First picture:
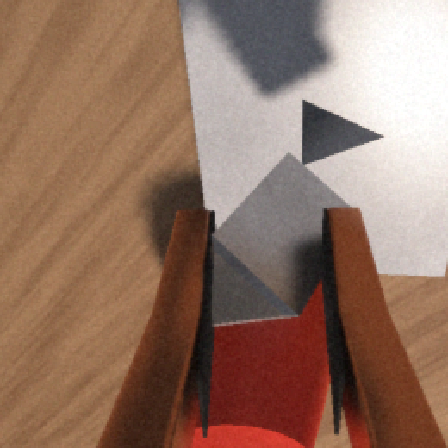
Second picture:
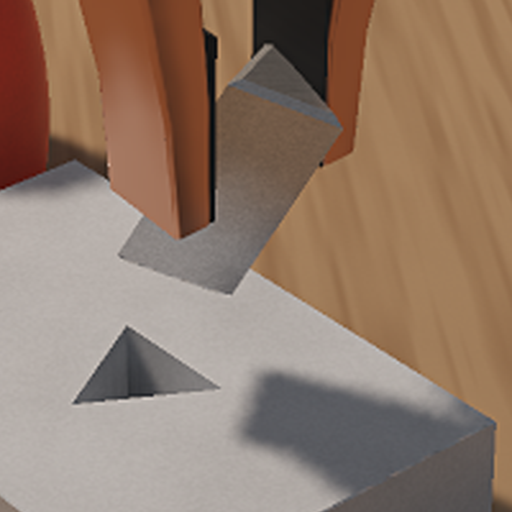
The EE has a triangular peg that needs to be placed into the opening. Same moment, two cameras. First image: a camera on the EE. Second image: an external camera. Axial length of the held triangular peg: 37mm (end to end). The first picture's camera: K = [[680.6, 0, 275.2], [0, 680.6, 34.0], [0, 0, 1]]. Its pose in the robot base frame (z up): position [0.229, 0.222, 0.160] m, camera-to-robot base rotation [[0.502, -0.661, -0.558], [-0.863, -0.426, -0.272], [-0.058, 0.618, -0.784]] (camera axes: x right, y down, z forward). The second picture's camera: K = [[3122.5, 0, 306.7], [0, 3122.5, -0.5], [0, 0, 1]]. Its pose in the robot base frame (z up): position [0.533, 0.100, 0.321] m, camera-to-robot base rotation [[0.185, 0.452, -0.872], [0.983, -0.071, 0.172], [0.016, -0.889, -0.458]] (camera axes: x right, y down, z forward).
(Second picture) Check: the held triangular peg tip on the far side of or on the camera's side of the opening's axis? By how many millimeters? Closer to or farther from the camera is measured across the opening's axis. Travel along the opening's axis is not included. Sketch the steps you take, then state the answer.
The second picture: tip at (166, 258), opening at (140, 372)
The first picture: tip at (311, 196), opening at (329, 134)
Let g be the gap along the axis, d the offset away from the second picture's camera, and s the offset to the right in the second picture
s ≈ 4.2 mm
In the second picture it looks 17.5 mm out along the axis: 0.83 g + 0.56 d = 17.5
In the first picture it looks -4.1 mm across the axis (right is positive): -0.66 d - 0.75 s = -4.1
Solving: g = 20.1 mm, d = 1.4 mm
Answer: far side, 1.4 mm
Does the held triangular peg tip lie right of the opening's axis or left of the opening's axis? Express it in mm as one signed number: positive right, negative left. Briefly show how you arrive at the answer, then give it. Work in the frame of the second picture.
Tip at (166, 258), opening at (140, 372)
Gap along the axis ≈ 20.2 mm
Pushed straight in, it lands at (166, 367)
Its miss has a component of 26.7 px right
Scale that way ≈ 6.35 px/mm
Offset = 26.7 / 6.35 = 4.2 mm
Answer: 4.2
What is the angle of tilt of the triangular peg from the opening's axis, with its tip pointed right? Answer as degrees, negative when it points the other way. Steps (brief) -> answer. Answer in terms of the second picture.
Tip at (166, 258)
30 mm back along its center line: (261, 113)
If it were straight, that would be at (165, 88)
The difference has a component of 95.7 px right
At about 6.63 px/mm, that's 95.7 / 6.63 = 14.4 mm
Its back end leans asin(14.4 / 30) = 29° that way, so its tip points left
Answer: -29
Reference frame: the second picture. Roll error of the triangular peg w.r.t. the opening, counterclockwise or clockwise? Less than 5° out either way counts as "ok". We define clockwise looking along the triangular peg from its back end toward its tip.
ok
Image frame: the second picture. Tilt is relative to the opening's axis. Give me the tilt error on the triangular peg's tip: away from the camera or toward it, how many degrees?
Away from the camera, 3°
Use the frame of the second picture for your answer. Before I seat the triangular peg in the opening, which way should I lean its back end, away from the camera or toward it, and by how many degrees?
Away from the camera, by 3 degrees.
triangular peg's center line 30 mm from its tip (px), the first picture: (252, 274)
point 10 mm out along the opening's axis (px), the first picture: (329, 166)
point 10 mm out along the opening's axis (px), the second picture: (139, 318)
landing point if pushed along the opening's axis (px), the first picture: (312, 130)
